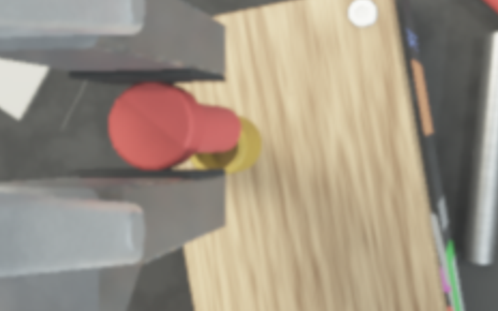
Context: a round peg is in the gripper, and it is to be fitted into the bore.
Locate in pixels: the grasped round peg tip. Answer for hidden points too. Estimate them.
(220, 128)
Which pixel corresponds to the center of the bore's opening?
(215, 145)
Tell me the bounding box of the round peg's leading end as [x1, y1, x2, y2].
[200, 108, 239, 149]
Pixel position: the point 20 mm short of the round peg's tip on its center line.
(187, 127)
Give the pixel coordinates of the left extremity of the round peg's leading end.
(200, 128)
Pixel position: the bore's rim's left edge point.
(192, 145)
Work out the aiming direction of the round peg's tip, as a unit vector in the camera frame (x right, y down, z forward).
[0.31, 0.00, 0.95]
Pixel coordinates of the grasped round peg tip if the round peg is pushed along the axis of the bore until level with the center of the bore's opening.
(234, 127)
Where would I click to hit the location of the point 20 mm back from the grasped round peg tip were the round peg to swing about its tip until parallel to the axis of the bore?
(191, 130)
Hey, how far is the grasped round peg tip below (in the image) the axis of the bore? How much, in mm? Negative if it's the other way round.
-3.6
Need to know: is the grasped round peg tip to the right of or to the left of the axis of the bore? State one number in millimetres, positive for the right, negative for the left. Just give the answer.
3.9
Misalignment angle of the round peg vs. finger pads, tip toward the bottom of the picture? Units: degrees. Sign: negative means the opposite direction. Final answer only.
0
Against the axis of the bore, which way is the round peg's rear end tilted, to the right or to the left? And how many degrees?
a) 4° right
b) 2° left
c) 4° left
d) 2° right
b
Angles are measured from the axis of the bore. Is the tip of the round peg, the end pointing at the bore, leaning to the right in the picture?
Yes
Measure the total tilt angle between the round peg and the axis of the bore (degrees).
3
